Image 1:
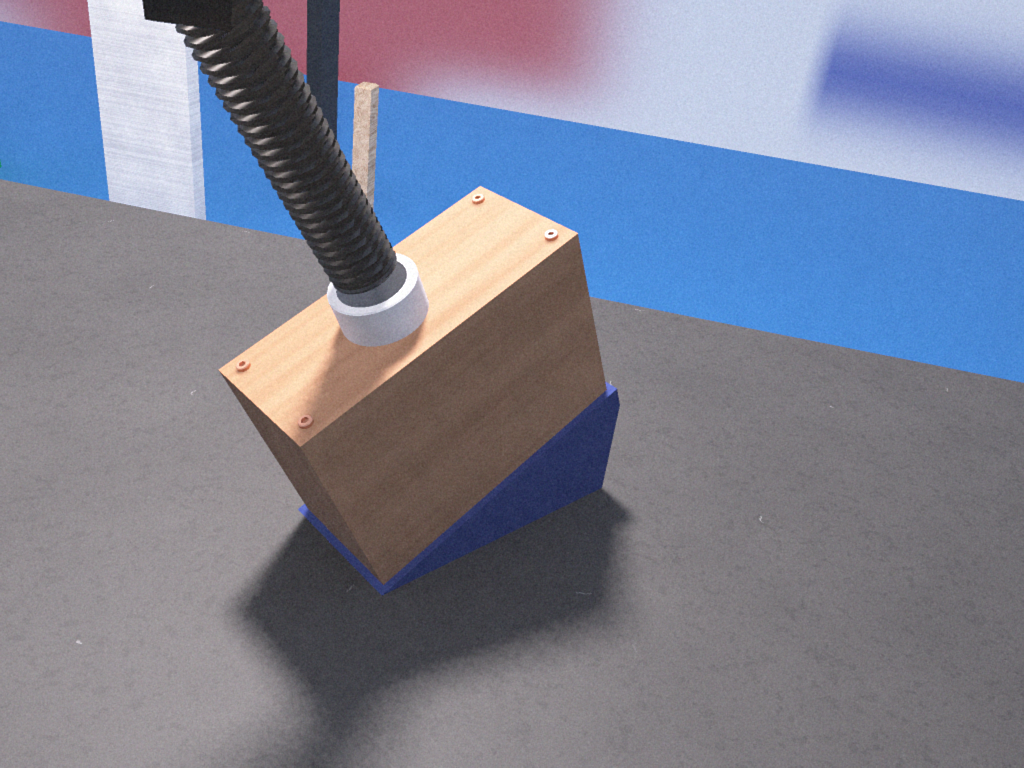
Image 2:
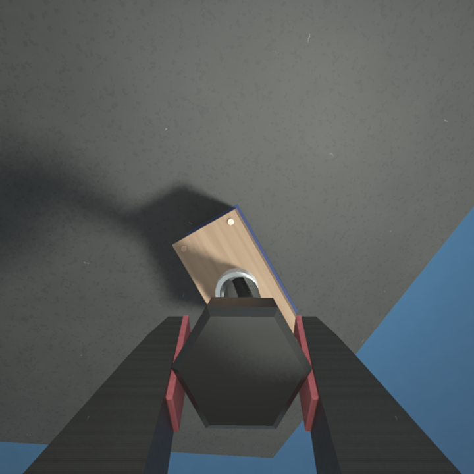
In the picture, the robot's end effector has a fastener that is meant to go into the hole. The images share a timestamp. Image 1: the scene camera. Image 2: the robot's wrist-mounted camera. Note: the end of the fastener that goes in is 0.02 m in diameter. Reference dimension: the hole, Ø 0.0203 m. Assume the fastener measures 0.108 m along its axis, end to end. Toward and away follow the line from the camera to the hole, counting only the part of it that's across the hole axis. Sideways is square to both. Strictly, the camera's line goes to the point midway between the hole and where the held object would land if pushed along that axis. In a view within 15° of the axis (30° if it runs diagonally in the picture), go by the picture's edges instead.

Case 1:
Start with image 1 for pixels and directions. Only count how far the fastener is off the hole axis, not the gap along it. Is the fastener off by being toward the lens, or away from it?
Away from the lens, 3.2 mm.
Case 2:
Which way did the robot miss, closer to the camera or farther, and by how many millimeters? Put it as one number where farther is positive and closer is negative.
+3.2 mm
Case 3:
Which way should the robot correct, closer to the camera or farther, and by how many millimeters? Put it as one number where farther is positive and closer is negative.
-3.2 mm
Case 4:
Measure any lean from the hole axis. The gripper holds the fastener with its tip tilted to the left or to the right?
The tip is tilted to the right.
